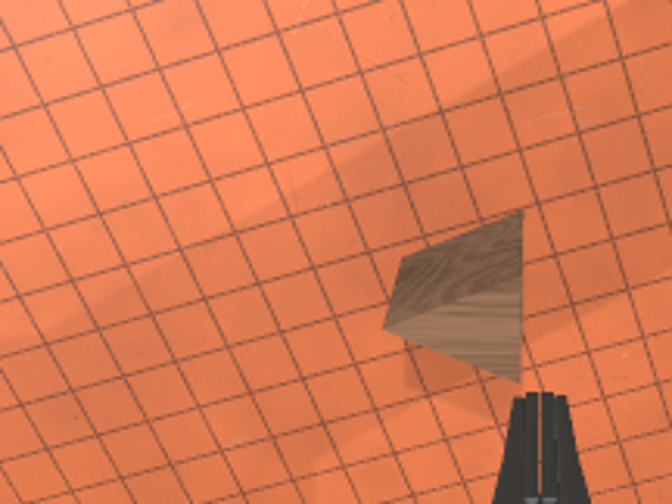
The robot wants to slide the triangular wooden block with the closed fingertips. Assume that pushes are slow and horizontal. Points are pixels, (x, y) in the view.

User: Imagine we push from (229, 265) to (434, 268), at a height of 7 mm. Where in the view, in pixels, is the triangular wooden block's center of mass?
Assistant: (479, 291)

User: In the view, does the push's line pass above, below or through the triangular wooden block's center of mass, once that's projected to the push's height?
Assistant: Through it

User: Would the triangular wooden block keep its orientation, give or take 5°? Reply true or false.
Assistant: true
